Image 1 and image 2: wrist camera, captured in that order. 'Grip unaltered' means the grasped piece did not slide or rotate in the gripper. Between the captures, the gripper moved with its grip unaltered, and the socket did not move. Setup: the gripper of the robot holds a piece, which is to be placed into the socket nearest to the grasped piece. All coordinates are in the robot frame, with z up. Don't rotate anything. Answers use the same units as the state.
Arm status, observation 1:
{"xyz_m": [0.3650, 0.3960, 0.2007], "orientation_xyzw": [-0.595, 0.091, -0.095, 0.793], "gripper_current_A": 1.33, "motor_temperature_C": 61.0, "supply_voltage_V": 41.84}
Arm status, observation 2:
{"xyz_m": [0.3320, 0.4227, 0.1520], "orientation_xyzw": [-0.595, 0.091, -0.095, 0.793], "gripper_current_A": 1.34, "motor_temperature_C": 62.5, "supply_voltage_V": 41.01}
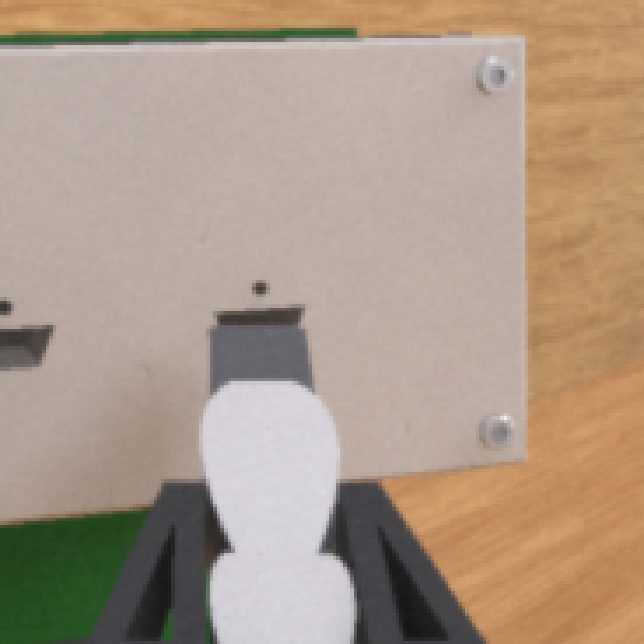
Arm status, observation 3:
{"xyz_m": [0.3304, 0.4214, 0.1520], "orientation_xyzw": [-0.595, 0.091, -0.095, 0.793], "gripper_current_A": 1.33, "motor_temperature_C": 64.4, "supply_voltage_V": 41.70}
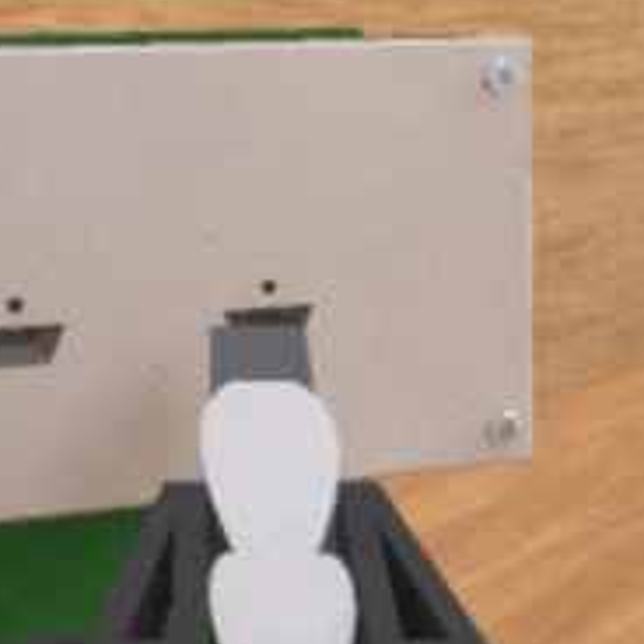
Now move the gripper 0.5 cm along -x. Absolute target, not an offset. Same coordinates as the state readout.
[0.3254, 0.4214, 0.1520]
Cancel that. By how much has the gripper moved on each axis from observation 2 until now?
[-0.0016, -0.0013, 0.0000]
